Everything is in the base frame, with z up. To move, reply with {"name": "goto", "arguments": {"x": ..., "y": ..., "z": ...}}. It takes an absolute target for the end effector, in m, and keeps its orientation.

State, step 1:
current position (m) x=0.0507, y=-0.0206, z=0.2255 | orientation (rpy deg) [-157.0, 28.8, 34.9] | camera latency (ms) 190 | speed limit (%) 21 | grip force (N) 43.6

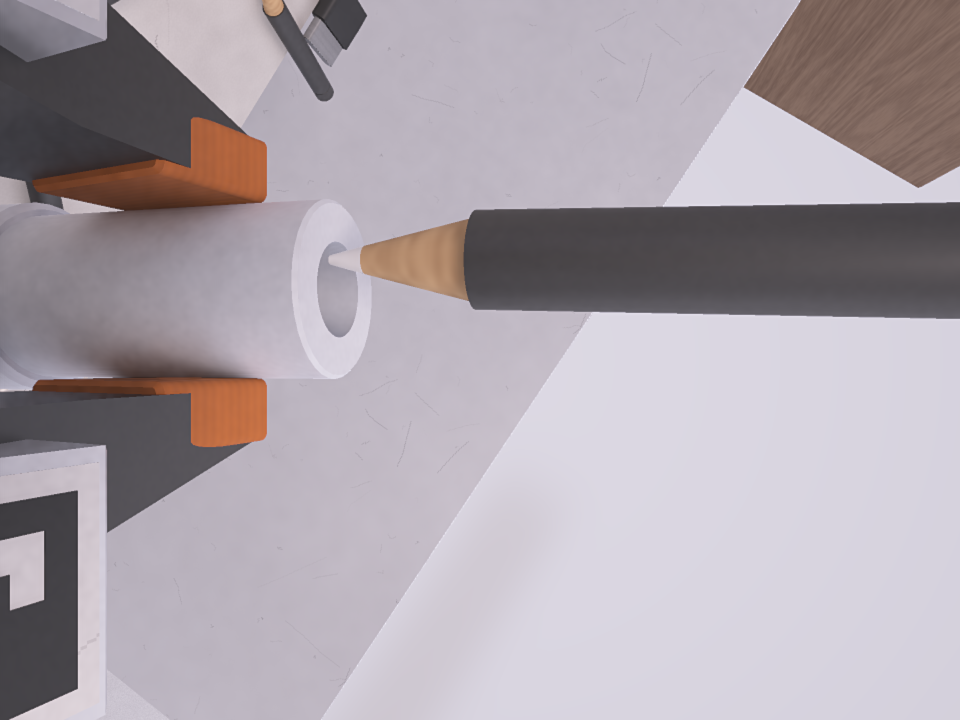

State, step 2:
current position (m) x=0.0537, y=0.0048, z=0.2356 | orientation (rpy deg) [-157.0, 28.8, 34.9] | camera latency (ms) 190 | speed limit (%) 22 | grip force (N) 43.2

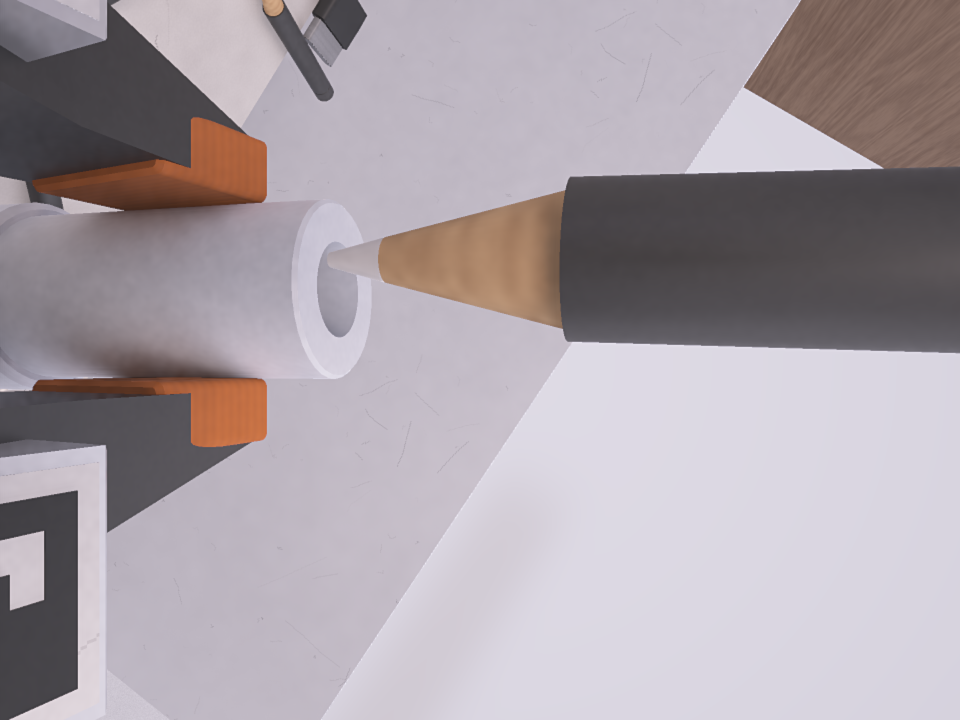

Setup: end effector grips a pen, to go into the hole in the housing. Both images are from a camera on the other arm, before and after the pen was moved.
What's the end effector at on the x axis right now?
0.0537
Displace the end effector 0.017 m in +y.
{"name": "goto", "arguments": {"x": 0.0537, "y": 0.0218, "z": 0.2356}}
